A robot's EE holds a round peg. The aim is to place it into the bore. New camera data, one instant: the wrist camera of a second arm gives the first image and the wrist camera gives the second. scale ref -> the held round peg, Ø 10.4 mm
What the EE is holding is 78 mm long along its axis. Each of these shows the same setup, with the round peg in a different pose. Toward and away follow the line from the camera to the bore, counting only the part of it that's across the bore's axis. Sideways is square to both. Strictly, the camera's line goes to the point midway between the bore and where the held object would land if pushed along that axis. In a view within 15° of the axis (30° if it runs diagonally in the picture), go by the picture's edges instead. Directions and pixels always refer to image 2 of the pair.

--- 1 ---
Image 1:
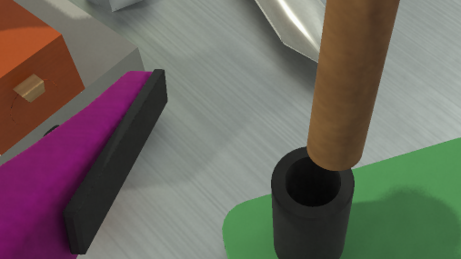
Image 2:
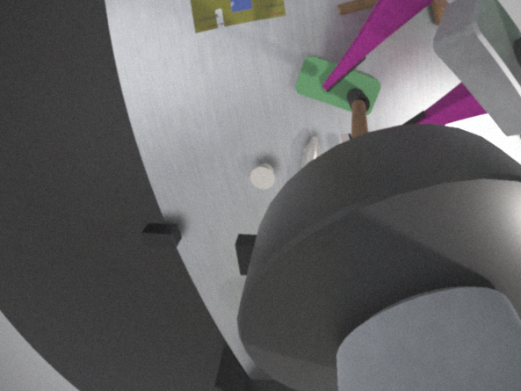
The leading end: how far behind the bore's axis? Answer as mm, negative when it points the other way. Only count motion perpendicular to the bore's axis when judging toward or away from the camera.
-3
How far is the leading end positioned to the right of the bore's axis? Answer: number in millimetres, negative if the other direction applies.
-2
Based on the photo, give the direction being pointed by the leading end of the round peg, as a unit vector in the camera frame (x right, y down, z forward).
[0.12, -0.43, 0.90]

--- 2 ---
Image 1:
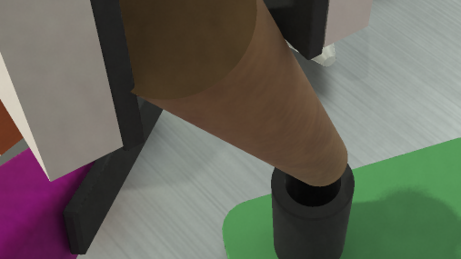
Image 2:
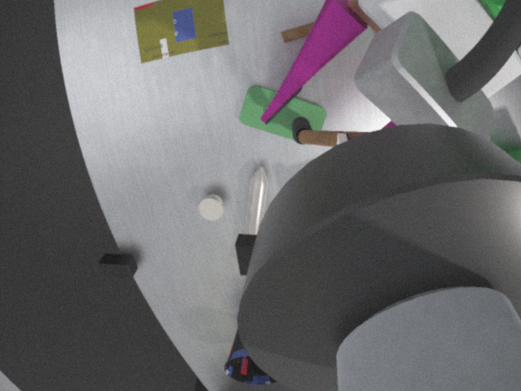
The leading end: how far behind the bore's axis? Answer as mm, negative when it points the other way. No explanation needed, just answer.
-2
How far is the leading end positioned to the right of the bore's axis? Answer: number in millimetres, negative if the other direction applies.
1
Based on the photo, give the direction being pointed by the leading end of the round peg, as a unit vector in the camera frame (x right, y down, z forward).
[-0.46, -0.07, 0.88]
